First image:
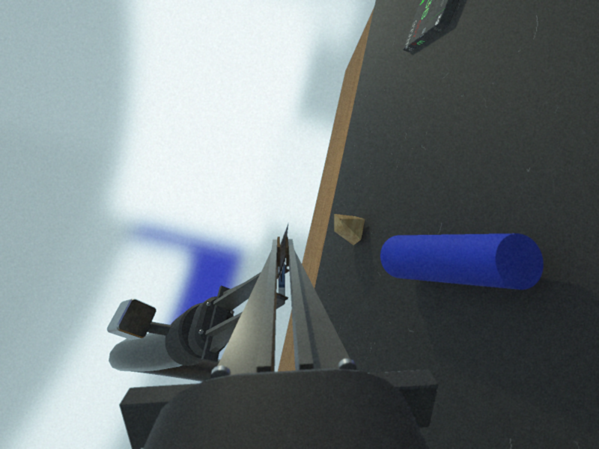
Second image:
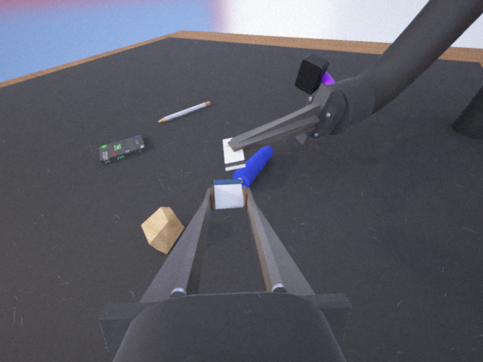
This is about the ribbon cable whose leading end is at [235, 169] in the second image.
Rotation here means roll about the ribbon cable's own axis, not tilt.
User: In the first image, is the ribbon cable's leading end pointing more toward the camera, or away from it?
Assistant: Away

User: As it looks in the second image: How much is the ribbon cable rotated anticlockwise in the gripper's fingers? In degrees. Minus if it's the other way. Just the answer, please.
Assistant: 16
